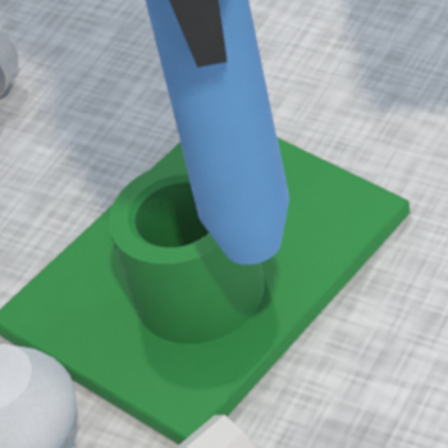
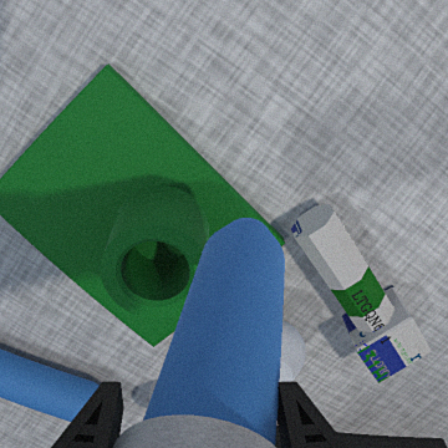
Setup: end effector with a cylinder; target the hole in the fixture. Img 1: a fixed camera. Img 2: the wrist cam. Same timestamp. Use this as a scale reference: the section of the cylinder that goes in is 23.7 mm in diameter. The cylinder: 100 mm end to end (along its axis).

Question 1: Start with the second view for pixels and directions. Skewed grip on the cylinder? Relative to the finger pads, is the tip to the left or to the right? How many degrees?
right, 9°
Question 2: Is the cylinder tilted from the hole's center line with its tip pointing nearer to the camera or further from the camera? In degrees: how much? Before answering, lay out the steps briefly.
If it were straight, the cylinder would be seen about 27° from end-on
It's seen about 27° from end-on
Its tail end leans 27 - 27 = 0°
Final answer: 0°
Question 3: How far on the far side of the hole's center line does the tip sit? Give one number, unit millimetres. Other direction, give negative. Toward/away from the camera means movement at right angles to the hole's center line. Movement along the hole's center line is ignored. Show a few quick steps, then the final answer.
The second view: tip at (247, 239), hole at (154, 274)
The first view: tip at (253, 245), hole at (177, 210)
Let g be the gap along the axis, d the offset away from the second view's camera, and s the offset to the right in the second view
s ≈ 30.1 mm
In the second view it looks -14.7 mm out along the axis: 0.52 g + 0.85 d - 0.14 s = -14.7
In the first view it looks -14.6 mm out along the axis: 0.68 g + 0.1 d - 0.72 s = -14.6
Solving: g = 13.4 mm, d = -20.5 mm
Final answer: -20.5
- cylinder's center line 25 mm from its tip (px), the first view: (236, 172)
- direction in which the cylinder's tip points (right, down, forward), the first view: [0.08, 0.82, 0.57]
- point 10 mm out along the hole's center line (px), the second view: (152, 289)
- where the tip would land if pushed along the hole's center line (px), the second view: (243, 221)
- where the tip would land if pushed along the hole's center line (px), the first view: (260, 277)
